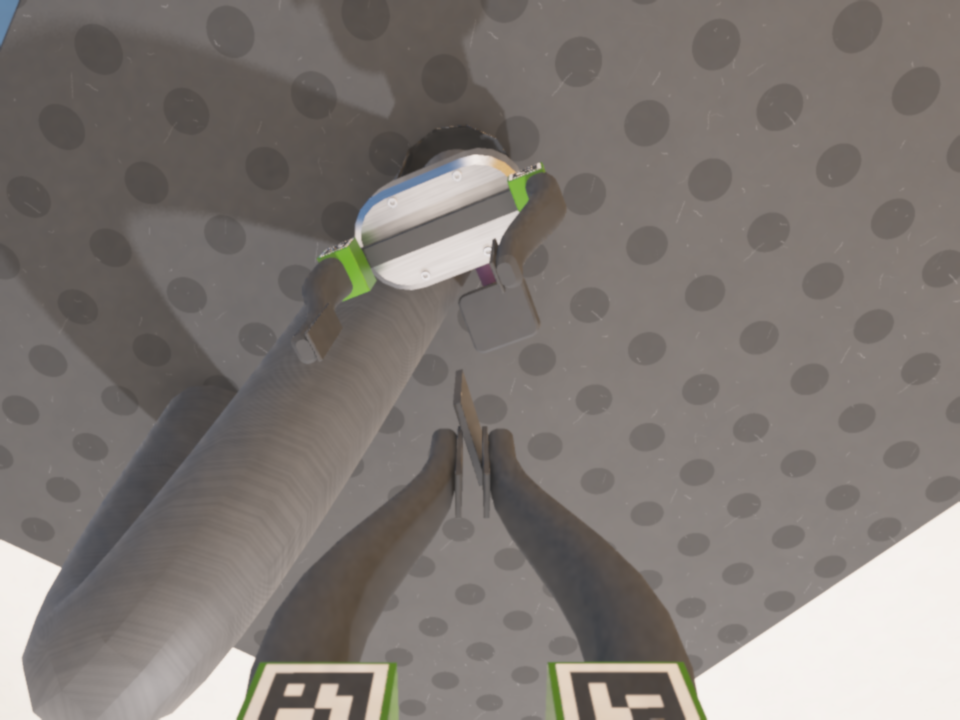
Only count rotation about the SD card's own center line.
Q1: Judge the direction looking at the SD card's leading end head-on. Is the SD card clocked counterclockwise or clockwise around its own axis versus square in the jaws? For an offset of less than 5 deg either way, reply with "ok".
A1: Clockwise
